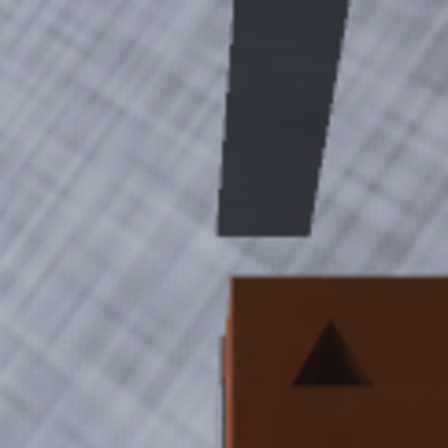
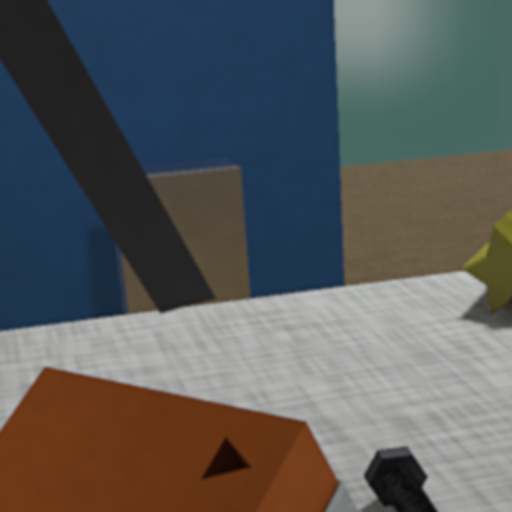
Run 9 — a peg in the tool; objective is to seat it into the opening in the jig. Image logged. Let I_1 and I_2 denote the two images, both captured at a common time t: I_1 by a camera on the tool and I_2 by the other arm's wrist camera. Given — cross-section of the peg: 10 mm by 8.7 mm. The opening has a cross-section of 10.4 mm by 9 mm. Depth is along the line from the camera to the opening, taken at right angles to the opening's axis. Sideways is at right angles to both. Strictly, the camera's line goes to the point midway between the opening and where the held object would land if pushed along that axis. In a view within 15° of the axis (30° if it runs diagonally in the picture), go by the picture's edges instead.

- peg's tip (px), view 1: (262, 212)
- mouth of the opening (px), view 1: (331, 363)
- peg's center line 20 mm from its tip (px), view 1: (273, 121)
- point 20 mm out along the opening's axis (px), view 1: (346, 296)
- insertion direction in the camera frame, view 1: [-0.05, 0.56, 0.83]
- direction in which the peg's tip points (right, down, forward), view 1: [-0.05, 0.56, 0.83]
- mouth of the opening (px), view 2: (225, 461)
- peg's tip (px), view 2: (188, 294)
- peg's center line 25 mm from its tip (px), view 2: (121, 181)
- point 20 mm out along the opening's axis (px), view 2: (182, 396)
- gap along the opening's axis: 35 mm
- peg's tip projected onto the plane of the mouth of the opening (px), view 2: (263, 420)
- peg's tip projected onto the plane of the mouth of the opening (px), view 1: (246, 341)
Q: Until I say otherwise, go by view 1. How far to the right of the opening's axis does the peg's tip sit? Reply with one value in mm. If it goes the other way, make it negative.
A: -11
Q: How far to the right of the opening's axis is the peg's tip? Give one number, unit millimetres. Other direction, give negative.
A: -11
